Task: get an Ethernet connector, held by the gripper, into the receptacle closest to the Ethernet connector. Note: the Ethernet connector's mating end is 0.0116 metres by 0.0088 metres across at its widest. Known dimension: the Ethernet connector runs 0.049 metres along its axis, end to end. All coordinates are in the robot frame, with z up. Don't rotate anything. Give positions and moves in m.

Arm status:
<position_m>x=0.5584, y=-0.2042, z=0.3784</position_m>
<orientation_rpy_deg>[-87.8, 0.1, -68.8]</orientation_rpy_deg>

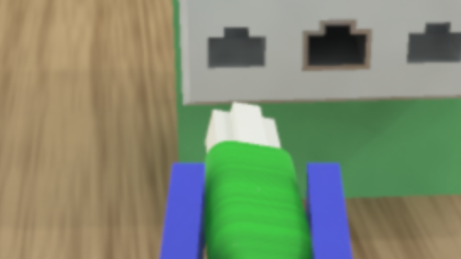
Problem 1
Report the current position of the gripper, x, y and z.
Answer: x=0.5584, y=-0.2042, z=0.3784
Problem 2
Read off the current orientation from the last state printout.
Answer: [-87.8, 0.1, -68.8]
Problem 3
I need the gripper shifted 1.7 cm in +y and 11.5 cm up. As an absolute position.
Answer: x=0.5584, y=-0.1872, z=0.4934
